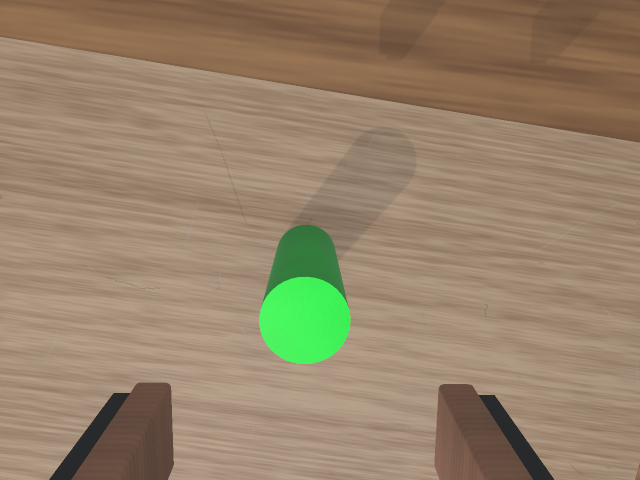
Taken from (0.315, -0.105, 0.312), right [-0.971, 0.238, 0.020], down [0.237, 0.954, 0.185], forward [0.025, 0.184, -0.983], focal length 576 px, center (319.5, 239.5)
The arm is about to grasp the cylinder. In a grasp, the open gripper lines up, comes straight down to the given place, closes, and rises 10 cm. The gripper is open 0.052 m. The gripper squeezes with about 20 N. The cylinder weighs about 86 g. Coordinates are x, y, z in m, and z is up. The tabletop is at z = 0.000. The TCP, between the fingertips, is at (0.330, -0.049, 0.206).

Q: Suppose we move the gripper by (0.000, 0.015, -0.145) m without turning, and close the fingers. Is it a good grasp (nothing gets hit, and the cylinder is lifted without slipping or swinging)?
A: Yes.

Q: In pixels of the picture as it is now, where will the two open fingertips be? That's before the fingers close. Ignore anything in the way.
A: (256, 292) and (371, 293)

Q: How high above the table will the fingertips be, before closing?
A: 0.061 m

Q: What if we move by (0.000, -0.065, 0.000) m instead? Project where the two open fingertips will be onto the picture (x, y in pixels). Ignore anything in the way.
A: (68, 97) and (363, 102)

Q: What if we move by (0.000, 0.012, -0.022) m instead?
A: (208, 421) and (425, 422)

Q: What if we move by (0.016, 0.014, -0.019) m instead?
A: (141, 454) and (362, 454)
